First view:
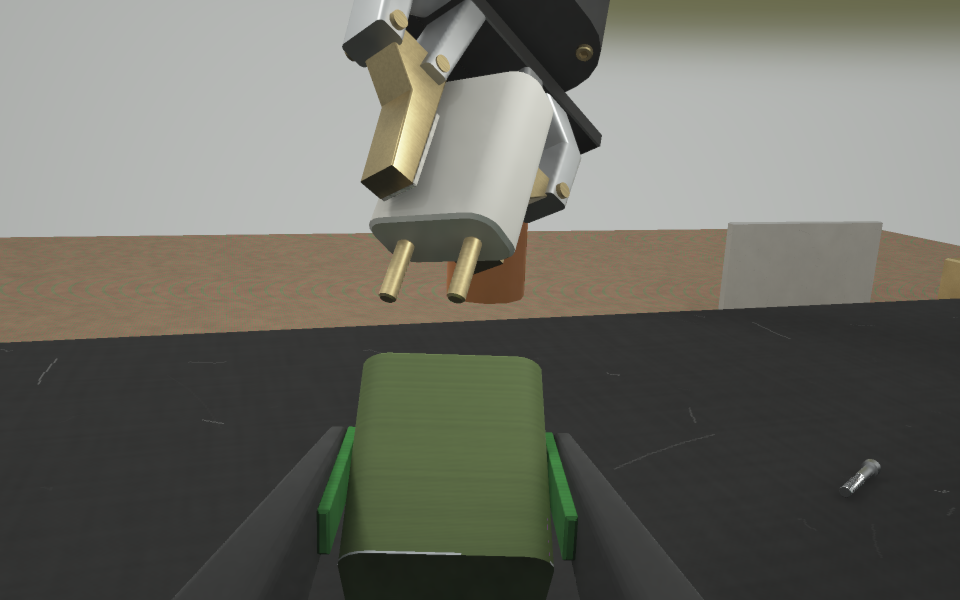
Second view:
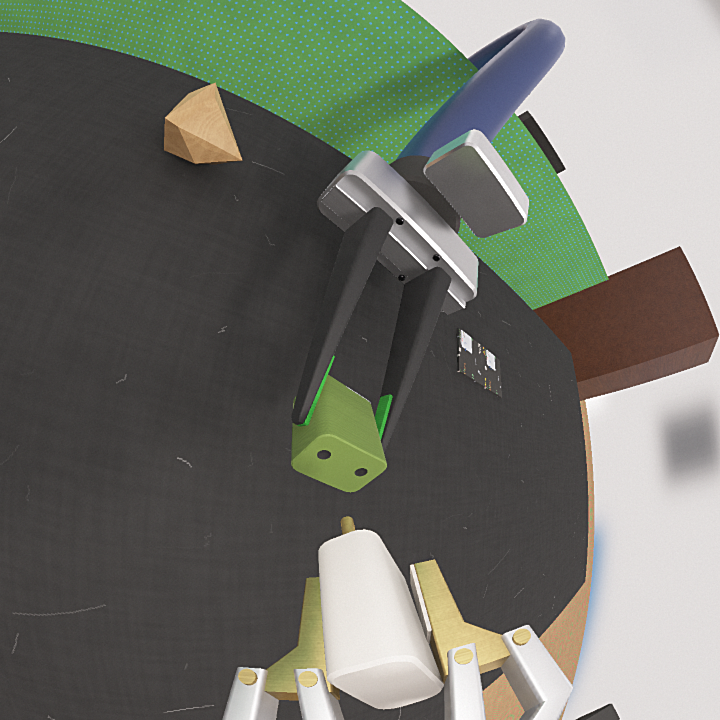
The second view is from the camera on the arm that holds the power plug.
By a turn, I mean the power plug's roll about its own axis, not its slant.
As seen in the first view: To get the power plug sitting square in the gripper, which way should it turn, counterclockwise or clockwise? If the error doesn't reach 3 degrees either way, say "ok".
Counterclockwise
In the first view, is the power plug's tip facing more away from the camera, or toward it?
Toward
